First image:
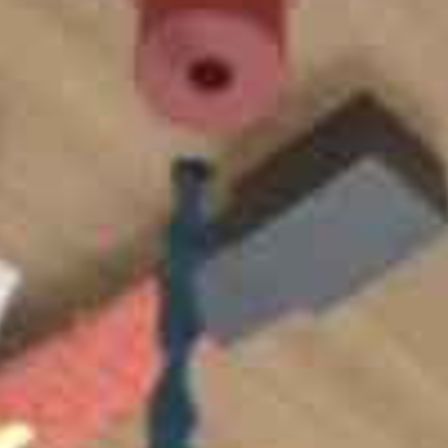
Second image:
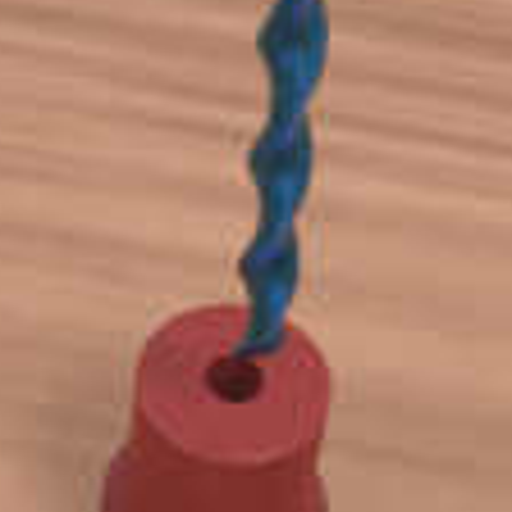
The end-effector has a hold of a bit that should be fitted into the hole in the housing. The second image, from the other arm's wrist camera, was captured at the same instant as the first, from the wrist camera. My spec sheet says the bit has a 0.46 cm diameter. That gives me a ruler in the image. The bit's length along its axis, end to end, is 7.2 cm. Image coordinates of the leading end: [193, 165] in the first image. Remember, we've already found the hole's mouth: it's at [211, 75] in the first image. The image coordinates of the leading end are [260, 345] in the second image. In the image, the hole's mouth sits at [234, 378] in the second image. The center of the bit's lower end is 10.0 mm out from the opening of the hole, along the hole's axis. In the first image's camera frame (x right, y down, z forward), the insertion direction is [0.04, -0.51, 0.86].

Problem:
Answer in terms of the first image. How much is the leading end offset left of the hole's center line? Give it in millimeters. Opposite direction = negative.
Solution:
+2
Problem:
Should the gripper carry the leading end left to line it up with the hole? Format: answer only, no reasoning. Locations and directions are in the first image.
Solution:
no
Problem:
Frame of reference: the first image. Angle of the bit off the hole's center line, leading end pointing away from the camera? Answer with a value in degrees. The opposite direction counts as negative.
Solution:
+1
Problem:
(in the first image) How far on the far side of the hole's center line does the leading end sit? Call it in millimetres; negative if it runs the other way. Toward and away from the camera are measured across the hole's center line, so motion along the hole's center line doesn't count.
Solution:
+4
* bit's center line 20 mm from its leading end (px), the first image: [182, 299]
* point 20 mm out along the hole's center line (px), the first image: [209, 201]
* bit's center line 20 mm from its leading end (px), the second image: [278, 171]
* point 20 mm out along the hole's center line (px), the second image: [259, 220]
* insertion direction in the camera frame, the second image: [-0.03, 0.64, 0.77]
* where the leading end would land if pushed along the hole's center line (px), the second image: [247, 420]
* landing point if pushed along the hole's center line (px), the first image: [194, 104]
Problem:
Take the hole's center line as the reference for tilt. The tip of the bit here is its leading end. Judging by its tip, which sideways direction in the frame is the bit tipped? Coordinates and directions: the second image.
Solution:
Right
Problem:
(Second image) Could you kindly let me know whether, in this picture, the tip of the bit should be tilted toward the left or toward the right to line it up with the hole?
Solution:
The tip should be tilted toward the left.
